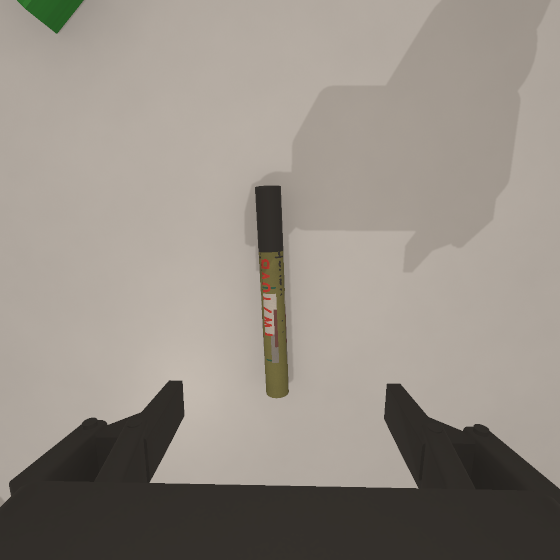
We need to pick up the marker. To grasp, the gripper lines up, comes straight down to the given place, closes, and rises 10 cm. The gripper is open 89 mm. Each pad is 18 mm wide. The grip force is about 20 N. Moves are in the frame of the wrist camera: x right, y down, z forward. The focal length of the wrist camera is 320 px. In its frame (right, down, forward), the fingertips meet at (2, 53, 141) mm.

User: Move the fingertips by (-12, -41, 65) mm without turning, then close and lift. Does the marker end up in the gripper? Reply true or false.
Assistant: false

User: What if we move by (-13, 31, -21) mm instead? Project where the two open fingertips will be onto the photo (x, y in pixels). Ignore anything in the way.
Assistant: (131, 502) and (368, 507)

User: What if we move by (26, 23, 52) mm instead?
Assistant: (251, 405) and (399, 407)

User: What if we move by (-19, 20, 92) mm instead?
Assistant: (196, 379) and (318, 381)

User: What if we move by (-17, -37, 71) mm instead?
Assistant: (190, 303) and (324, 305)
